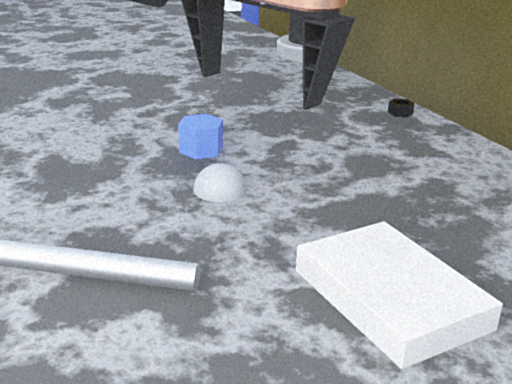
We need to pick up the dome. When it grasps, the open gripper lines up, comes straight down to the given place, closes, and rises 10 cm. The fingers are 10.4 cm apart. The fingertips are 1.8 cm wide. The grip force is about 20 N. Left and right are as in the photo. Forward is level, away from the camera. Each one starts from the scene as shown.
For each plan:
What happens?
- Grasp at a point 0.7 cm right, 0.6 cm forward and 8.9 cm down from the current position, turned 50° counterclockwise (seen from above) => A finger catches its edge, and pushes it aside.
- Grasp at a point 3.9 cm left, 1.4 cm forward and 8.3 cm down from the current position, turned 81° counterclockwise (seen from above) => It slips out of the fingers as they lift.
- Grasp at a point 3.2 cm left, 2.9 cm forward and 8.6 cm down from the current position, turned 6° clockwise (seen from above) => It slips out of the fingers as they lift.
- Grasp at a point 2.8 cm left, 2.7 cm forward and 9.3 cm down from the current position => It's held firmly, and lifts cleanly.
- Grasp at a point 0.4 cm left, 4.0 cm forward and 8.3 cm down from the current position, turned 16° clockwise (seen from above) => The fingers miss it, and close on air.
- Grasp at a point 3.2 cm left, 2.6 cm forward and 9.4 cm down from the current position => It's held firmly, and lifts cleanly.
